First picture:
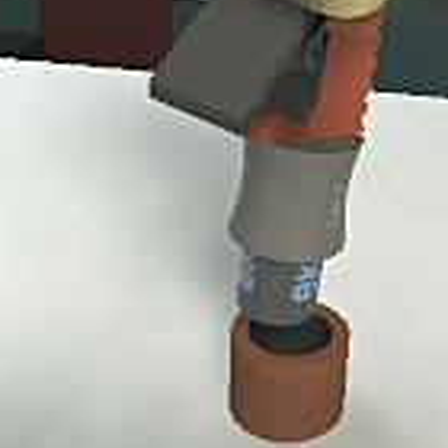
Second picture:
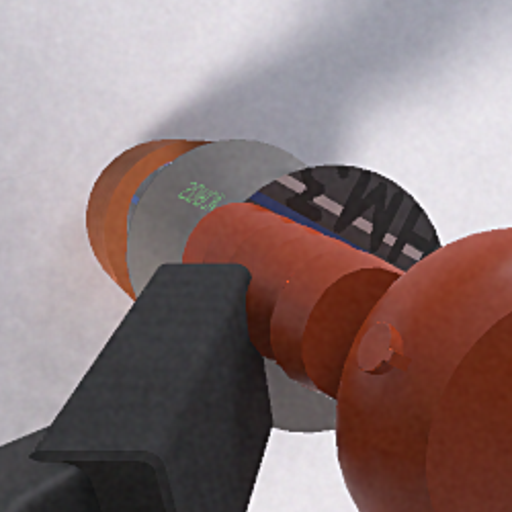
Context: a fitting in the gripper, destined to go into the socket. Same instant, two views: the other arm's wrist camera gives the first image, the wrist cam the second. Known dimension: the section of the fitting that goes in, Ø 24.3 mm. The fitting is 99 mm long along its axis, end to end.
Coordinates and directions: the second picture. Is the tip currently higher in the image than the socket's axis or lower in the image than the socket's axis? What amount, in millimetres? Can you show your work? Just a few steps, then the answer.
Tip at (194, 224), socket at (205, 236)
Gap along the axis ≈ 10.7 mm
Pushed straight in, it lands at (181, 219)
Its miss has a component of 18.8 px toward the top of the picture
Scale that way ≈ 5.15 px/mm
Offset = 18.8 / 5.15 = 3.7 mm
=> 3.7 mm higher
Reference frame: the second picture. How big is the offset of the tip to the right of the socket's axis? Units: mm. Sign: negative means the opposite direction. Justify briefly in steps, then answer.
Tip at (194, 224), socket at (205, 236)
Gap along the axis ≈ 10.7 mm
Pushed straight in, it lands at (181, 219)
Its miss has a component of 22.2 px left
Scale that way ≈ 5.22 px/mm
Offset = 22.2 / 5.22 = 4.3 mm
=> -4.3
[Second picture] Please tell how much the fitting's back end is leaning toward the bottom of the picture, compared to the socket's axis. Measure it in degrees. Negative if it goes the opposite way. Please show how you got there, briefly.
Tip at (194, 224)
50 mm back along its center line: (307, 290)
If it were straight, that would be at (286, 261)
The difference has a component of 30.8 px toward the bottom of the picture
At about 7.5 px/mm, that's 30.8 / 7.5 = 4.1 mm
Its back end leans asin(4.1 / 50) = 5° that way, so its tip points toward the top of the picture
=> 5
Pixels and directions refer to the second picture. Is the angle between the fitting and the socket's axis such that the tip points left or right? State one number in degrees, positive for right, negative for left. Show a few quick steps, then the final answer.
Tip at (194, 224)
50 mm back along its center line: (307, 290)
If it were straight, that would be at (286, 261)
The difference has a component of 20.5 px right
At about 7.27 px/mm, that's 20.5 / 7.27 = 2.8 mm
Its back end leans asin(2.8 / 50) = 3° that way, so its tip points left
=> -3
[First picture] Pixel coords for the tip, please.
(275, 304)
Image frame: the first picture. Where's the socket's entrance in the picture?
(290, 330)
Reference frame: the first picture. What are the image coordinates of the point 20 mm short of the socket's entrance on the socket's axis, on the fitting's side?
(293, 274)
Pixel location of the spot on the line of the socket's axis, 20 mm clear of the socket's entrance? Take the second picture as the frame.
(233, 249)
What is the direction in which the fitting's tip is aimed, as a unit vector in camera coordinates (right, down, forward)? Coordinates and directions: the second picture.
[-0.55, -0.30, 0.78]
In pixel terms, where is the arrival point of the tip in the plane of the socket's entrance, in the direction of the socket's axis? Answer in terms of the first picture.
(273, 334)
